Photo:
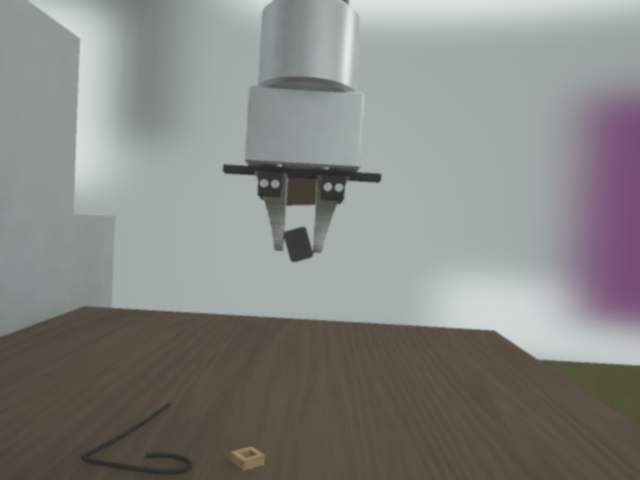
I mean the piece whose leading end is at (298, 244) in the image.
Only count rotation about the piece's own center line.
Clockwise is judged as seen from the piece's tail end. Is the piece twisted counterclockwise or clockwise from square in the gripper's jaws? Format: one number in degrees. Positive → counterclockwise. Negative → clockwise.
-19
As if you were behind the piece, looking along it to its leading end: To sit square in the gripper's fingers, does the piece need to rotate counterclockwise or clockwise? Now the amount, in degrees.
Counterclockwise, 19°
